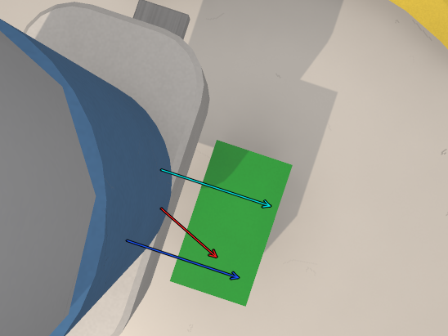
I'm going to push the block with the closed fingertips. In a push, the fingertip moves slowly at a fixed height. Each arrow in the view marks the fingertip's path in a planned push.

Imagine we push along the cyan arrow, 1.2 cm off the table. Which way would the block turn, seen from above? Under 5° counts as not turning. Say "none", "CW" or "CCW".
CW
